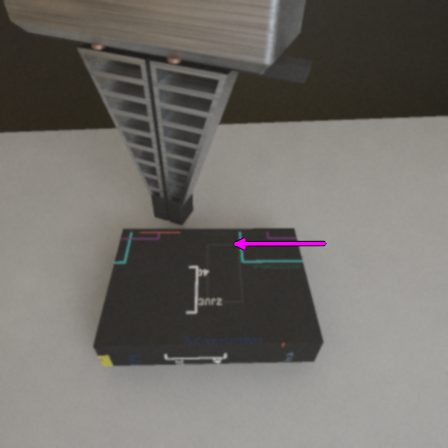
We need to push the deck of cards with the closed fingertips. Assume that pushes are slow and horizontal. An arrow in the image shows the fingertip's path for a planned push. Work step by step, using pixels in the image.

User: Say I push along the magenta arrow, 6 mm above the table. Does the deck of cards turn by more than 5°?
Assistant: Center of mass: (209, 289)
Path: (324, 243) to (236, 243)
Looking along the push, its line passes 34 mm right of the center of mass.
Pushing on the right turns it counterclockwise.
Answer: Yes.
